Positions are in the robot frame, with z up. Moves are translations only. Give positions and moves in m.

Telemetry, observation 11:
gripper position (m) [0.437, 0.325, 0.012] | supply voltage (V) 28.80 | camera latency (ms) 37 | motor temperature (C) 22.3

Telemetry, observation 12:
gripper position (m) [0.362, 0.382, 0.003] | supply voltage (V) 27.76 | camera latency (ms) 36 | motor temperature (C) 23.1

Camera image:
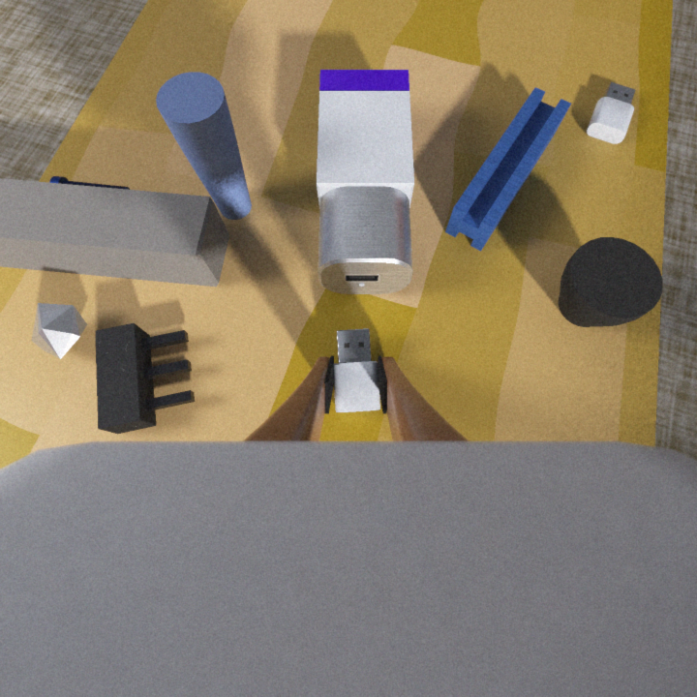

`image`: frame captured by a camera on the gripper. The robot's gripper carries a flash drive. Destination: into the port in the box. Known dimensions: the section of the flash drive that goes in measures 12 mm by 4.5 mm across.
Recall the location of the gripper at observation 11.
[0.437, 0.325, 0.012]
